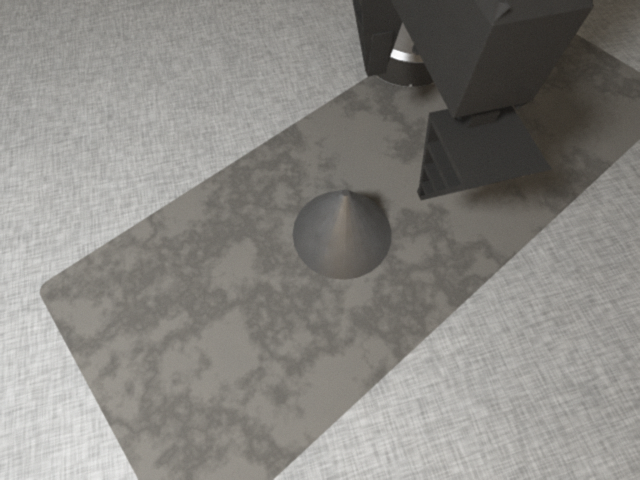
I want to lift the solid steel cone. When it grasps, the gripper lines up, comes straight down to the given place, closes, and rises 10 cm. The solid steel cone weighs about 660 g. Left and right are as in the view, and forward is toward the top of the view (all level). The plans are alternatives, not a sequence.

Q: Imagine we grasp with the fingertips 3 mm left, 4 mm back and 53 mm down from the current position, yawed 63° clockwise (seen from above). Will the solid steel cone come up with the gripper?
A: No.

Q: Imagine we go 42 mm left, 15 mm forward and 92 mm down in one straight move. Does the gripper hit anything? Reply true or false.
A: true
